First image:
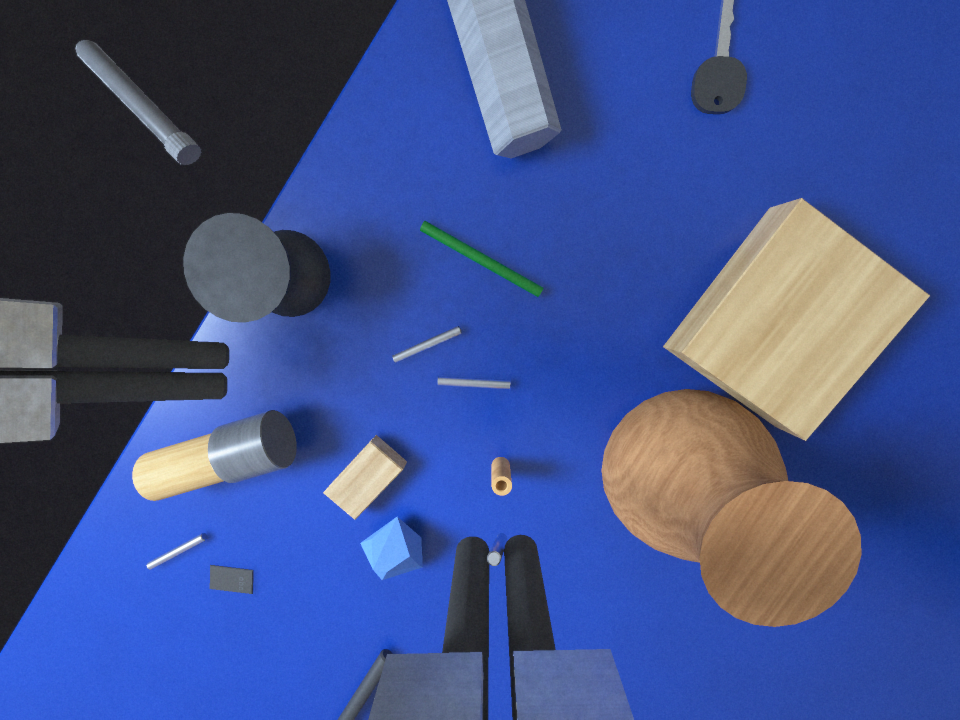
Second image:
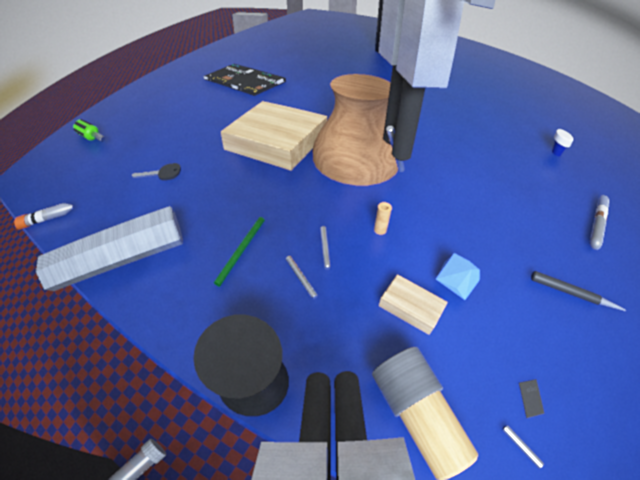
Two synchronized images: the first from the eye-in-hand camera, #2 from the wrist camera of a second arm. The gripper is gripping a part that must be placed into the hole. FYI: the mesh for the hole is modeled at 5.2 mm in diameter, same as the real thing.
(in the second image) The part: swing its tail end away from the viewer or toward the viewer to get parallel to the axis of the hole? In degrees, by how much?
14° away

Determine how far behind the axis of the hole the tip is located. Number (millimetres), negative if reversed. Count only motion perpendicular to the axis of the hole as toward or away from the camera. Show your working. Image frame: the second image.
The second image: tip at x=401, y=169, hole at x=385, y=207
The first image: tip at x=501, y=538, hole at x=501, y=485
Let g be the gap along the axis, d the offset away from the second image's camera, and s the offset to the right in the second image
s ≈ 5.9 mm
In the second image it looks 26.7 mm out along the axis: 0.73 g + 0.68 d - 0.01 s = 26.7
In the first image it looks -1.1 mm across the axis (right is positive): 0.89 d - 0.46 s = -1.1
Solving: g = 35.0 mm, d = 1.8 mm
So: 1.8

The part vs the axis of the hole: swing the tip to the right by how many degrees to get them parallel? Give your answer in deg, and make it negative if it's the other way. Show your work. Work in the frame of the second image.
Tip at x=401, y=169
30 mm back along its center line: x=392, y=137
If it were straight, that would be at x=409, y=131
The difference has a component of 15.3 px to the left
At about 1.65 px/mm, that's 15.3 / 1.65 = 9.3 mm
Its tail end leans asin(9.3 / 30) = 18° that way, so its tip points to the right
So: -18

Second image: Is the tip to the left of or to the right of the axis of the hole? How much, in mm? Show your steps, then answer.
Tip at x=401, y=169, hole at x=385, y=207
Gap along the axis ≈ 34.8 mm
Pushed straight in, it lands at x=393, y=207
Its miss has a component of 8.1 px to the right
Scale that way ≈ 1.36 px/mm
Offset = 8.1 / 1.36 = 6.0 mm
So: 6.0 mm right
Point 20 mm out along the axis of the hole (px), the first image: x=502, y=506
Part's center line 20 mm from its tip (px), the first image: x=498, y=548
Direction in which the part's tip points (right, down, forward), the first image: [0.12, 0.24, 0.96]
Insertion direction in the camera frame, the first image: [0.03, -0.15, 0.99]
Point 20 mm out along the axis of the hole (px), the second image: x=389, y=186
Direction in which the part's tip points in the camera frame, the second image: [0.35, 0.49, 0.79]
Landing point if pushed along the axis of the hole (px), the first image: x=500, y=498

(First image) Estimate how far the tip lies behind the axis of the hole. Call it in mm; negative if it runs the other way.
6.1

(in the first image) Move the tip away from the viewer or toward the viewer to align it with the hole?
Toward

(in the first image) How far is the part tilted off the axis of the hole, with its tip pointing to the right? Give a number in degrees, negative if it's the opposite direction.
4

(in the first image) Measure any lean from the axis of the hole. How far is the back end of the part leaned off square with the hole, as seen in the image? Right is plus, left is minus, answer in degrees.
-4°

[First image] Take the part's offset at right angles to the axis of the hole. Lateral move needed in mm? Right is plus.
1.1 mm

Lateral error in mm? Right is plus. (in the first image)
-1.1 mm
